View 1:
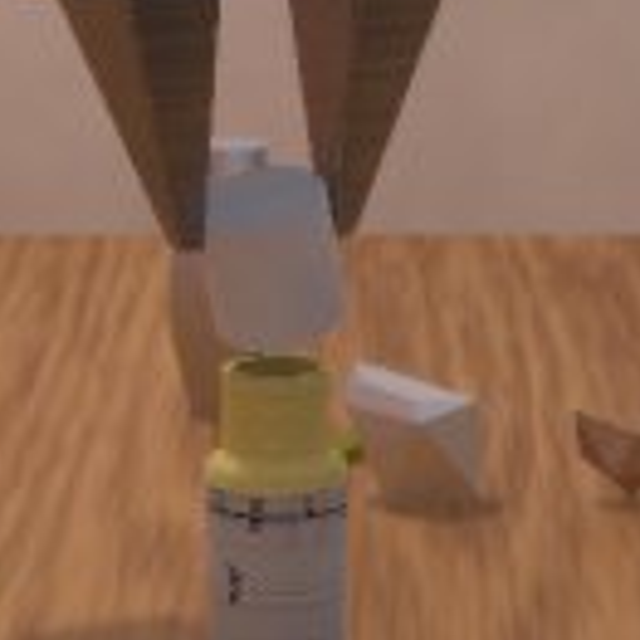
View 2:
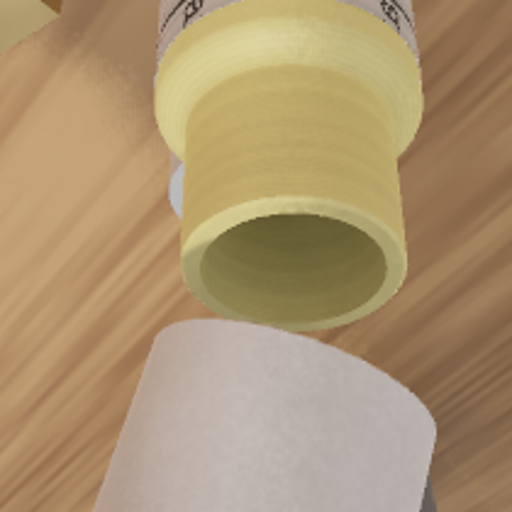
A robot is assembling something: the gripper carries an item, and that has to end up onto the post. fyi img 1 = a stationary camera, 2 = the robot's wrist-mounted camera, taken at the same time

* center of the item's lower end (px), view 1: (282, 317)
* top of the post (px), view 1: (276, 366)
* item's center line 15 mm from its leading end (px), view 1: (270, 256)
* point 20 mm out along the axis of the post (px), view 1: (276, 275)
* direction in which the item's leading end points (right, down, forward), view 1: [0.20, 0.79, 0.58]
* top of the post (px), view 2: (293, 270)
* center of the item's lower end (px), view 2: (292, 388)
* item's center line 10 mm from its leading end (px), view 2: (262, 490)
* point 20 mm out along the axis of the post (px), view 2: (299, 455)
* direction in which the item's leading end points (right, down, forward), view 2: [0.32, -0.75, 0.59]
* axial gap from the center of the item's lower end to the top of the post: 11.4 mm
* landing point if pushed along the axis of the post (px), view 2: (289, 289)
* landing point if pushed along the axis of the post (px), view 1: (282, 369)
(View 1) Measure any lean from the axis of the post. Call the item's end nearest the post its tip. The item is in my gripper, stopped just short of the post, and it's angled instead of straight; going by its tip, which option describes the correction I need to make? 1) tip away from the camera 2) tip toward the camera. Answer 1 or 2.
2
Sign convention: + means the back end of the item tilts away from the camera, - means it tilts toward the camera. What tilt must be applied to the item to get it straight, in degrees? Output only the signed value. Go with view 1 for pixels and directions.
+17
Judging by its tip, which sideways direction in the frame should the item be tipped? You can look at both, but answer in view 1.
Left
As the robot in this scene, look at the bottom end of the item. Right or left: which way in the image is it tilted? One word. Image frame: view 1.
right
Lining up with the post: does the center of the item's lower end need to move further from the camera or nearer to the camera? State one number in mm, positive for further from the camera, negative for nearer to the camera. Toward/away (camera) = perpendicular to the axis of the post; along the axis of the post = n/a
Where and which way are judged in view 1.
3.0
